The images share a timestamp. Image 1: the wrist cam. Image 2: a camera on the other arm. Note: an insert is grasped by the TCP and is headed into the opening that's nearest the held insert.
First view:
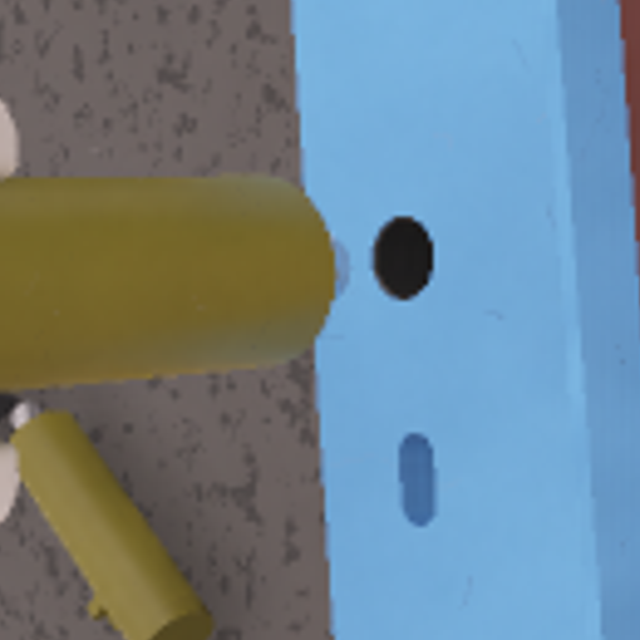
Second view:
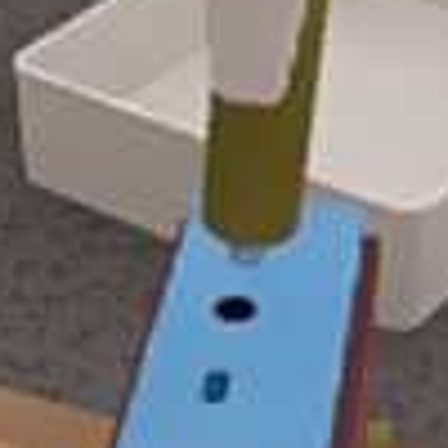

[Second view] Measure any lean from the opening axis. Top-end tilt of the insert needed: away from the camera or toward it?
The top end needs tilting 3° away from the camera.
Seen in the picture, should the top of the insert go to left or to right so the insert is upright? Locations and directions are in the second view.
left
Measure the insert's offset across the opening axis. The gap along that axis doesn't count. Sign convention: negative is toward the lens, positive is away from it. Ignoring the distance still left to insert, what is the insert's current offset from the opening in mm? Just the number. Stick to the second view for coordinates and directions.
-1.3
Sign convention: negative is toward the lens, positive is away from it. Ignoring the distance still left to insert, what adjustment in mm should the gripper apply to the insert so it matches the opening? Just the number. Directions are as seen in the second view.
1.3
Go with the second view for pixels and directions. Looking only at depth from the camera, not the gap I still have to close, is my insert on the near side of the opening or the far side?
It's on the near side.
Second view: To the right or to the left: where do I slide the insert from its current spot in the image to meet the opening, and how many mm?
To the left, 1.7 mm
